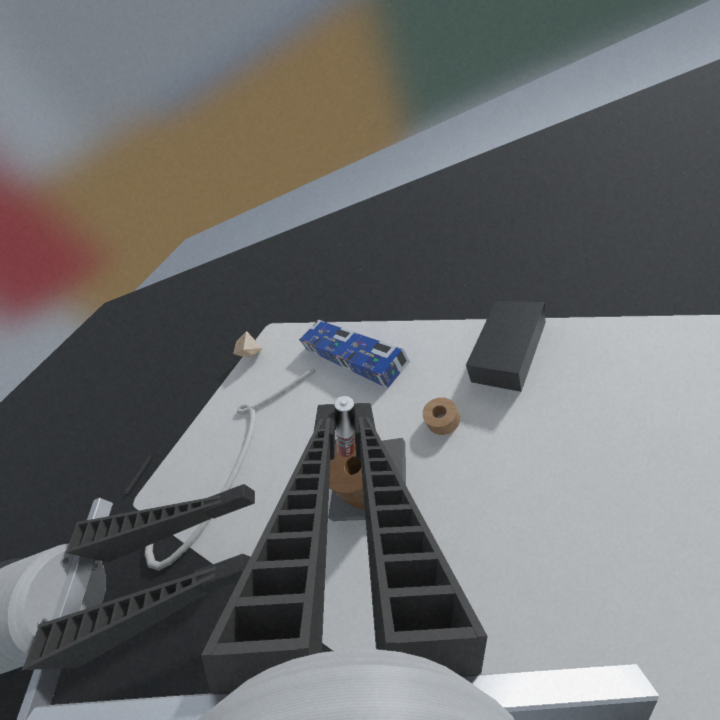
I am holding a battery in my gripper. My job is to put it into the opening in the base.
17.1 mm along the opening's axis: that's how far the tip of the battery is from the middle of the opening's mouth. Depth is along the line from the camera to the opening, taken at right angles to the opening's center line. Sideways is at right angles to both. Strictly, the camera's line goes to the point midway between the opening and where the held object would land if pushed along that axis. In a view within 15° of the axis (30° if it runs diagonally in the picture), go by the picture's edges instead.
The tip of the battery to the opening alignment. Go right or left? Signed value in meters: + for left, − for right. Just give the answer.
0.0033

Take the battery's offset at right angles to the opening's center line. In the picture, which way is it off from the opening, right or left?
right
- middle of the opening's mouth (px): [353, 465]
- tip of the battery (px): [345, 449]
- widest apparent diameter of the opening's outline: 19 px
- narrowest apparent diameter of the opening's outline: 15 px
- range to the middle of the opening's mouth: 22.0 cm
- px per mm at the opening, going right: 1.6
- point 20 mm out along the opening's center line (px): [339, 451]
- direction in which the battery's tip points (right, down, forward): [-0.01, 0.74, 0.67]
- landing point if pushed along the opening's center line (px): [357, 461]
